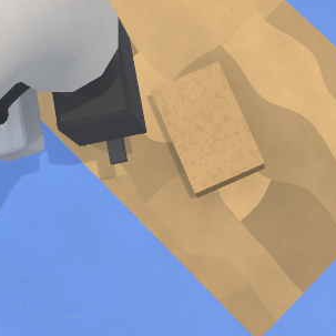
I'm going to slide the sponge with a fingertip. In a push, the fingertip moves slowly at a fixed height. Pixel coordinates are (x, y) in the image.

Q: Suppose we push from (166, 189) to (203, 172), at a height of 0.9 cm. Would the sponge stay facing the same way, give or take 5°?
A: No.

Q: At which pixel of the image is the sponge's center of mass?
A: (208, 129)

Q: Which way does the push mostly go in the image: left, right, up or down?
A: right
